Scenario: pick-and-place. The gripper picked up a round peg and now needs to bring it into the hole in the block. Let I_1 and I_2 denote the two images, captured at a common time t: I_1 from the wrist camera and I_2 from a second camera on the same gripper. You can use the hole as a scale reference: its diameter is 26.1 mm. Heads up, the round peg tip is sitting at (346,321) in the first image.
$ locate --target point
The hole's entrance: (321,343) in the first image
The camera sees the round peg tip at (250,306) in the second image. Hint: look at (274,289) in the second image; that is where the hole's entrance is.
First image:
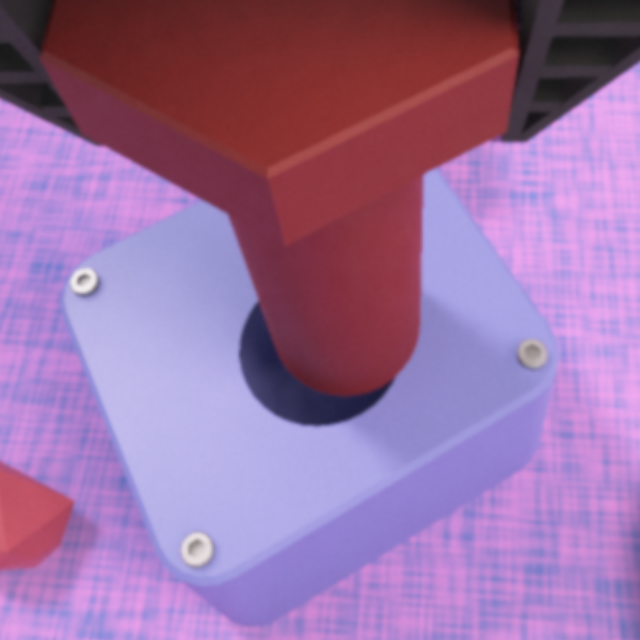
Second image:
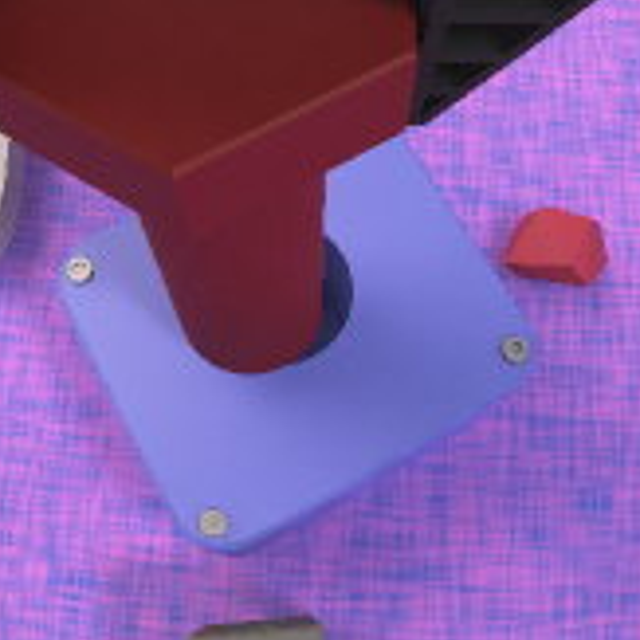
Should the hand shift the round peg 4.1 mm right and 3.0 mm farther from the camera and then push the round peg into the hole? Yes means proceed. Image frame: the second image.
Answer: No. Tilt the round peg's top 3.2° closer to the camera, pivoting on its leading end. Then make that move, and guide it straight in.
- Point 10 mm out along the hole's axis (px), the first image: (313,317)
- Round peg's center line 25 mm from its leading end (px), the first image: (335,256)
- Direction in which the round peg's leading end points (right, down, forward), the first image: [0.03, 0.52, 0.85]
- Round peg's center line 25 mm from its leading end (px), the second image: (239,246)
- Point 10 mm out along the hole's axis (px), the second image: (274,270)
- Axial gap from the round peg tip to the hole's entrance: 0.9 mm
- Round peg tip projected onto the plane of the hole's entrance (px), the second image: (250,307)
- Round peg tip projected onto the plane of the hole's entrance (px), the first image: (346,324)

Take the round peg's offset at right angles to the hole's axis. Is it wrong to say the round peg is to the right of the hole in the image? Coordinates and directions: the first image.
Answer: No

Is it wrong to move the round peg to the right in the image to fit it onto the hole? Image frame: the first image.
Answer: Yes
